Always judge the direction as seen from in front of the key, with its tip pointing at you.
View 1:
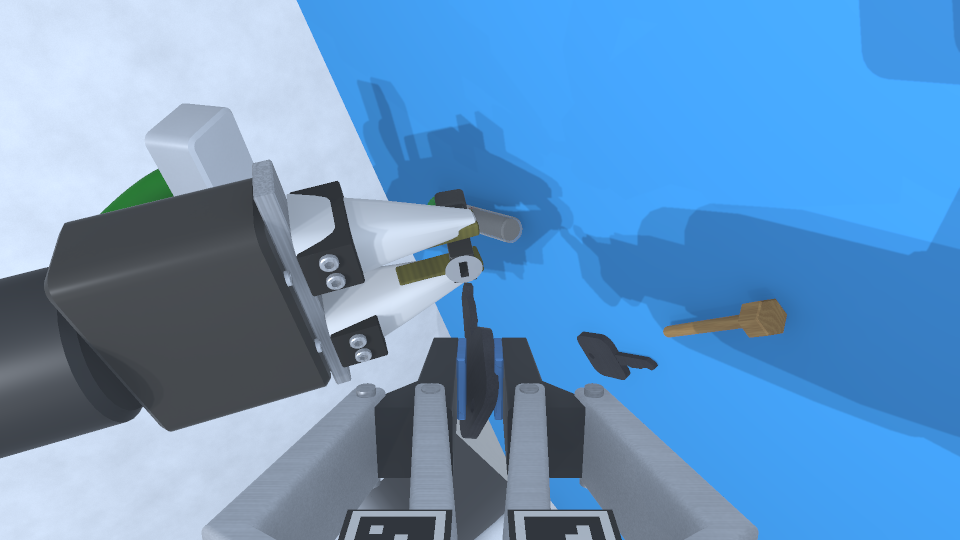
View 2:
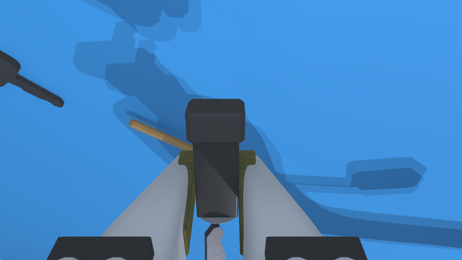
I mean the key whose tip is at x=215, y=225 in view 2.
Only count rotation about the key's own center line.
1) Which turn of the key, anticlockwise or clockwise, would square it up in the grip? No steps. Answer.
Clockwise
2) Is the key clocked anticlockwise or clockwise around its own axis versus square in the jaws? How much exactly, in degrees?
16.9° anticlockwise
